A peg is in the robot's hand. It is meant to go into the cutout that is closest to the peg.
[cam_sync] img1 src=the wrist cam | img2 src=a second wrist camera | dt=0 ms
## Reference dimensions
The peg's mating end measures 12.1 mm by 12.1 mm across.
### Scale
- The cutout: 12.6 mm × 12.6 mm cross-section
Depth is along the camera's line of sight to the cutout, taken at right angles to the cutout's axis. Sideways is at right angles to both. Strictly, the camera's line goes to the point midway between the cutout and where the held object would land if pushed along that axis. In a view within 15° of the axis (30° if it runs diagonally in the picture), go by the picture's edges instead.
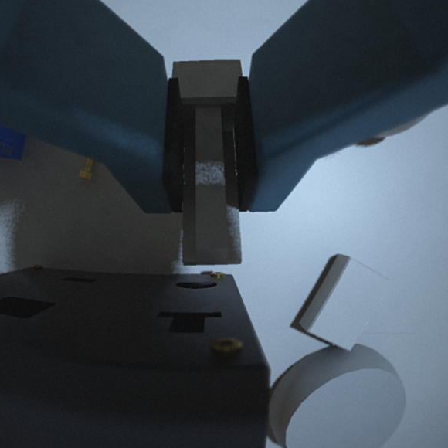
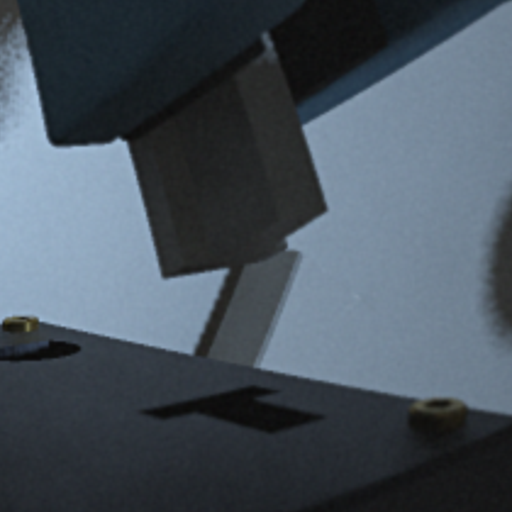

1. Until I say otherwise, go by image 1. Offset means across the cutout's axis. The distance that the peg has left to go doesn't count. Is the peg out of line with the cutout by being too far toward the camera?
No

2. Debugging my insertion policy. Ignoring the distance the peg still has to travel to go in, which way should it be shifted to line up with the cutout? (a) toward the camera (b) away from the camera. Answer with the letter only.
a

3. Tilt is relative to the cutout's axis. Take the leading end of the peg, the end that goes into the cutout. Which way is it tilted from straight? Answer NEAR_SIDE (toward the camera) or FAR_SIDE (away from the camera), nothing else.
NEAR_SIDE

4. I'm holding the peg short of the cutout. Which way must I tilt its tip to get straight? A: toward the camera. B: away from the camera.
B

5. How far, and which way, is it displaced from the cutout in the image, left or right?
4.7 mm right

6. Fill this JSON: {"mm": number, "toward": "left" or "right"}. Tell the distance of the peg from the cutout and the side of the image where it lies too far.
{"mm": 4.7, "toward": "right"}

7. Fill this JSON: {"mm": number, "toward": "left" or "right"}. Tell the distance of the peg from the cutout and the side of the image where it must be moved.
{"mm": 4.7, "toward": "left"}
